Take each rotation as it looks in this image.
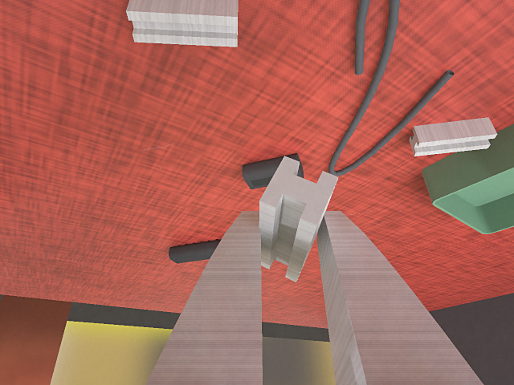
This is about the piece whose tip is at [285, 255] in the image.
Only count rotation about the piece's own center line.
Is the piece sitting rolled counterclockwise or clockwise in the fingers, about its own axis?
Clockwise
